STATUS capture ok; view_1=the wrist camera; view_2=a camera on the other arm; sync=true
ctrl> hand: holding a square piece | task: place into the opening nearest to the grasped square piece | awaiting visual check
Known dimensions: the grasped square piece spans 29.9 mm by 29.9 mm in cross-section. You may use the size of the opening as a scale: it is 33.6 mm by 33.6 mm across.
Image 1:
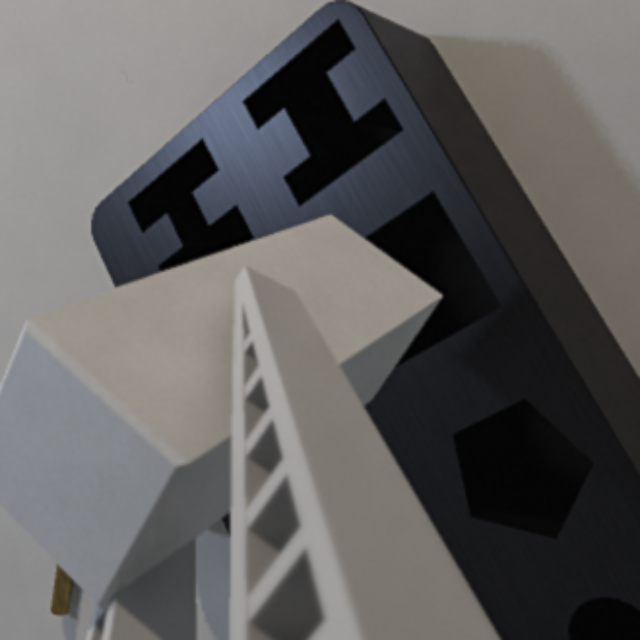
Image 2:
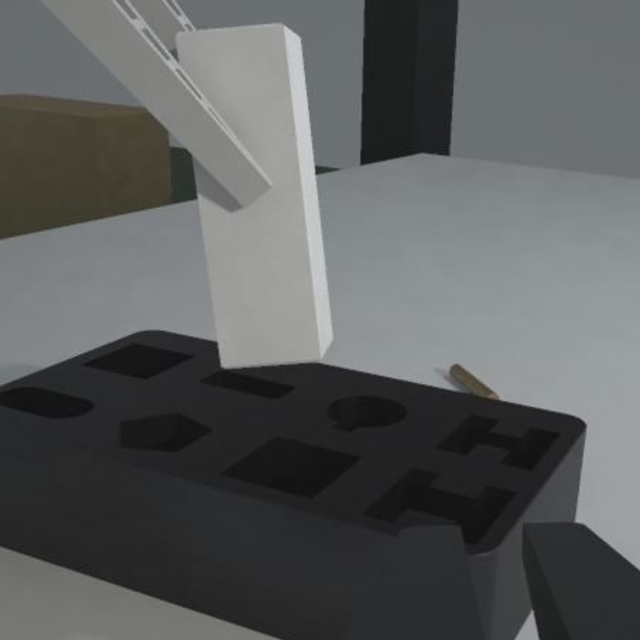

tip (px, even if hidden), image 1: (353, 307)
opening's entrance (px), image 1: (412, 281)
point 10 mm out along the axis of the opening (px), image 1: (395, 283)
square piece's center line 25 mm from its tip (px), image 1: (301, 336)
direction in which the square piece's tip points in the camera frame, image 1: [0.54, -0.22, 0.81]
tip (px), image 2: (280, 355)
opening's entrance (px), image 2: (292, 465)
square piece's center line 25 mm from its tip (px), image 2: (270, 275)
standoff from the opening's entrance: 37 mm
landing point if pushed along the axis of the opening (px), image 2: (280, 462)
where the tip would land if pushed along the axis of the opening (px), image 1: (420, 298)
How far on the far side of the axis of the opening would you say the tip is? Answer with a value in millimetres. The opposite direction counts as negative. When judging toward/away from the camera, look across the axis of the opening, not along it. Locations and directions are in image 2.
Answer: 3
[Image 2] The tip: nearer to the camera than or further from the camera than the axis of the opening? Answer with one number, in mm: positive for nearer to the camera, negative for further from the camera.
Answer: -3
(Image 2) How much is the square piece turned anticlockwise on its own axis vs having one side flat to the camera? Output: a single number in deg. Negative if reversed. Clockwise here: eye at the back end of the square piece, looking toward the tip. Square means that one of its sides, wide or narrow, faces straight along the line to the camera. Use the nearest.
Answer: -11
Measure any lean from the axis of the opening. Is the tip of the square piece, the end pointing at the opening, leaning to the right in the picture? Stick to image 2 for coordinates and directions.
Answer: Yes
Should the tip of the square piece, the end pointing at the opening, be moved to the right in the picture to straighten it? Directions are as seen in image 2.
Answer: No
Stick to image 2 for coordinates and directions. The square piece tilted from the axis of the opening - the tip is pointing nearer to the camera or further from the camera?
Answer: nearer
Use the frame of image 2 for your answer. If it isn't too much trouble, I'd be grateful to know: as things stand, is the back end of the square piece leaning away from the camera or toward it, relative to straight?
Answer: Away
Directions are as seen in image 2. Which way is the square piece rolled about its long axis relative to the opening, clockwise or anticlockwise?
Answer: anticlockwise
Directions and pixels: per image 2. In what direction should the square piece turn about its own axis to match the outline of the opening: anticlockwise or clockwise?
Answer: clockwise
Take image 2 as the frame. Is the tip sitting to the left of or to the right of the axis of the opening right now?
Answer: left
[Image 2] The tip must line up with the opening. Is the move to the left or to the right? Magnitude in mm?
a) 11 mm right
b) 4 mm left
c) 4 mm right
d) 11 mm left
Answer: c
